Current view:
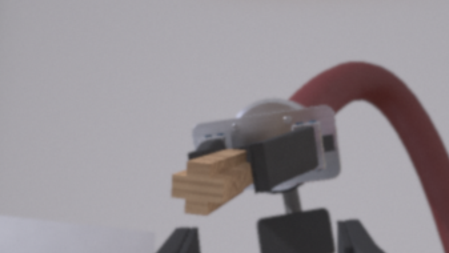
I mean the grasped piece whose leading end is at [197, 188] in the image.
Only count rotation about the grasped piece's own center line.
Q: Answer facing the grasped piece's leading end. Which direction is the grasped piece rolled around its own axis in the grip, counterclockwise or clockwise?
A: Clockwise

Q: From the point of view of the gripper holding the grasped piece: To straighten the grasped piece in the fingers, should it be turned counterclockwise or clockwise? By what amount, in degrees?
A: Clockwise, 13.4°

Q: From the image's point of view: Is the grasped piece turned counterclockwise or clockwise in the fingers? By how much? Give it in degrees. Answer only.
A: Clockwise, 13.4°

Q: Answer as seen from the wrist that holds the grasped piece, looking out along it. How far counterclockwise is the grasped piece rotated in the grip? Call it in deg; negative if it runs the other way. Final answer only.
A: 13.4
